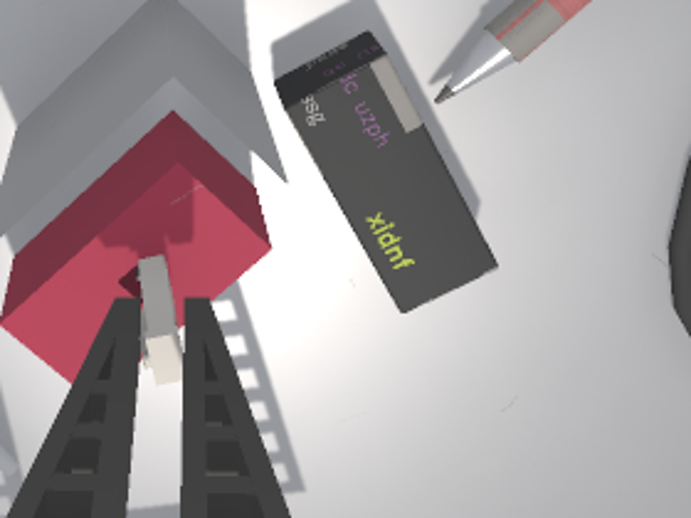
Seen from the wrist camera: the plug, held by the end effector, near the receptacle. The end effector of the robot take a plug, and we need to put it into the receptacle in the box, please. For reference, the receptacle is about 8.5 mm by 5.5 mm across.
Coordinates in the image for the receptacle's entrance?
(143, 286)
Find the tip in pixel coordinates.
(154, 274)
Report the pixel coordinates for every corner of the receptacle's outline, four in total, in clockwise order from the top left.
(116, 281), (137, 263), (170, 291), (149, 309)
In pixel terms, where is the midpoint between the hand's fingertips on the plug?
(162, 320)
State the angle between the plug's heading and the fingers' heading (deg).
8.5°
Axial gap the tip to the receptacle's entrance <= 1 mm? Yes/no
Yes
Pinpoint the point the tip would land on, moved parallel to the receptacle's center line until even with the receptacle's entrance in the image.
(154, 273)
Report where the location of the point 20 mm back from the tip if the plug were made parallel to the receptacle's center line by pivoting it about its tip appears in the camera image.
(157, 337)
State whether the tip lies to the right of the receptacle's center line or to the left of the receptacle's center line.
Right
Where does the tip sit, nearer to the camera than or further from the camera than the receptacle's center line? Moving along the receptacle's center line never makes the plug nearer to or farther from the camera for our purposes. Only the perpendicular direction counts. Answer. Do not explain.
Nearer
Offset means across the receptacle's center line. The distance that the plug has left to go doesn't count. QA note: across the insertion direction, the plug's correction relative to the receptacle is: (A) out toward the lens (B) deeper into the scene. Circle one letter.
B
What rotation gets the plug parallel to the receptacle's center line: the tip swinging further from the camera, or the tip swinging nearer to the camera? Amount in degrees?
Further, 2.7°
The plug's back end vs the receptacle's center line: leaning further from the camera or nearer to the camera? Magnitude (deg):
Further, 2.7°
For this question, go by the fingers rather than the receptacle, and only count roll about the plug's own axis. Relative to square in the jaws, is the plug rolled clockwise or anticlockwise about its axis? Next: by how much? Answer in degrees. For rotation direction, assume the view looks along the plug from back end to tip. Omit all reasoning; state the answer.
Anticlockwise, 9.4°
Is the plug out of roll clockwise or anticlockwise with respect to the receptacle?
Clockwise
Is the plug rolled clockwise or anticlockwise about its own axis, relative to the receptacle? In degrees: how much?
Clockwise, 34.0°
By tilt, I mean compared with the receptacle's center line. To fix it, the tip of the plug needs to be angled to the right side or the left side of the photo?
It needs to be angled to the right side.
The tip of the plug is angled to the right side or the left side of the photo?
It is angled to the left side.
